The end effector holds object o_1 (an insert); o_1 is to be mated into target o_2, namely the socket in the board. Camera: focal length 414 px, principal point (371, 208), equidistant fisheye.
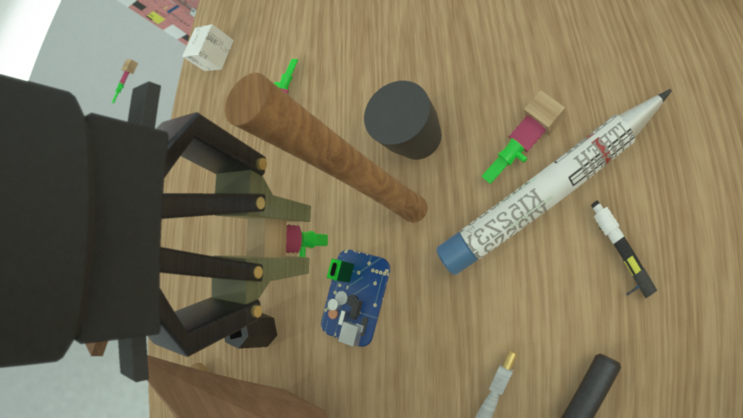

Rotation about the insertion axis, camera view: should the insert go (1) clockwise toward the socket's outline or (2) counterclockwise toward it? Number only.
1
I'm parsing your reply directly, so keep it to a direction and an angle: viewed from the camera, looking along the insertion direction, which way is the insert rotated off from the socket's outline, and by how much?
counterclockwise 10°
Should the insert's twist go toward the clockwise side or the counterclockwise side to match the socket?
clockwise
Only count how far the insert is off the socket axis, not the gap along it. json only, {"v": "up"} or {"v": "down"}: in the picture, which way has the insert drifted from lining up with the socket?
{"v": "up"}
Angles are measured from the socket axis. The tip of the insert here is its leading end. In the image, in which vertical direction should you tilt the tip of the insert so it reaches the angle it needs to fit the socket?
Down
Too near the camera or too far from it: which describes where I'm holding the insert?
Too far from it.
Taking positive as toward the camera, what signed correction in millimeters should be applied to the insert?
+8 mm
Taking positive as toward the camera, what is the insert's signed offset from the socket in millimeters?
-8 mm
